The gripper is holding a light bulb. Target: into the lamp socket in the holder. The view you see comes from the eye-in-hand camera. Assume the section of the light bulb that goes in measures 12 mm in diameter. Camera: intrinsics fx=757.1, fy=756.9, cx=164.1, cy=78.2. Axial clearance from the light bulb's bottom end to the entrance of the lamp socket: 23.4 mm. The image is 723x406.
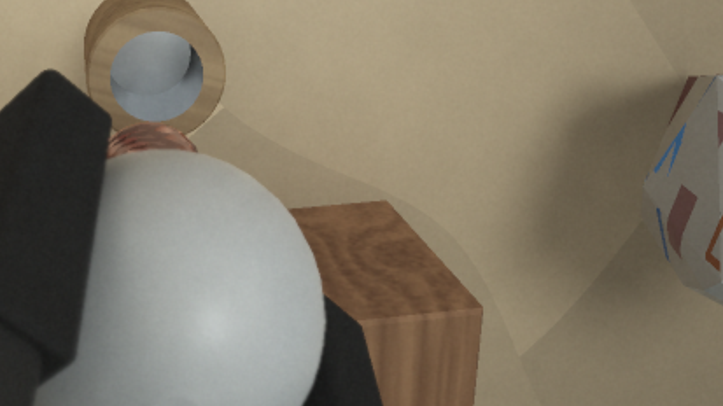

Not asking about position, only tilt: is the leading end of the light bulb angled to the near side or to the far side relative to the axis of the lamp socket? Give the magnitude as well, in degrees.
1° to the far side
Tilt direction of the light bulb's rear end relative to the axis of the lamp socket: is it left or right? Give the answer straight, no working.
left
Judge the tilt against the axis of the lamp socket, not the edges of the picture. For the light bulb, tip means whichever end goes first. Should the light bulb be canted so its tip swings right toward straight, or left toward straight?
Left
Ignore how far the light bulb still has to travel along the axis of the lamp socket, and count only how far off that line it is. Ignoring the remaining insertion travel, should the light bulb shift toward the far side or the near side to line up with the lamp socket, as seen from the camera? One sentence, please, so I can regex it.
It should shift toward the near side.
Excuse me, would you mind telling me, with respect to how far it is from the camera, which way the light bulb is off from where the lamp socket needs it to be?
Too far from the camera
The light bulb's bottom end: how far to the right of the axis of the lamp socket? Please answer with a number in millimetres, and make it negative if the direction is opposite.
-4.4
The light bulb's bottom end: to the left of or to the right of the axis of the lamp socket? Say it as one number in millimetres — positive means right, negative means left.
-4.4
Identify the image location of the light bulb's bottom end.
(148, 170)
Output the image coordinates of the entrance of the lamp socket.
(156, 77)
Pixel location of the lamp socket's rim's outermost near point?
(143, 33)
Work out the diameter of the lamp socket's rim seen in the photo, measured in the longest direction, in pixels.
94
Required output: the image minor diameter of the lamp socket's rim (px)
89
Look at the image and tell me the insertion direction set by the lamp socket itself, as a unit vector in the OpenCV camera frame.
[-0.12, -0.29, 0.95]
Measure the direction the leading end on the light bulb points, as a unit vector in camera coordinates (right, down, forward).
[-0.06, -0.28, 0.96]
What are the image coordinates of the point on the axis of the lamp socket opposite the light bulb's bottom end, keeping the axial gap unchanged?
(180, 138)
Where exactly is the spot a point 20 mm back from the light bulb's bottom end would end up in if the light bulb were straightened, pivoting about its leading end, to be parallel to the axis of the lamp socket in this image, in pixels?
(171, 264)
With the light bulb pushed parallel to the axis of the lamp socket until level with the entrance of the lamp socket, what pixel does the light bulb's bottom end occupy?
(132, 102)
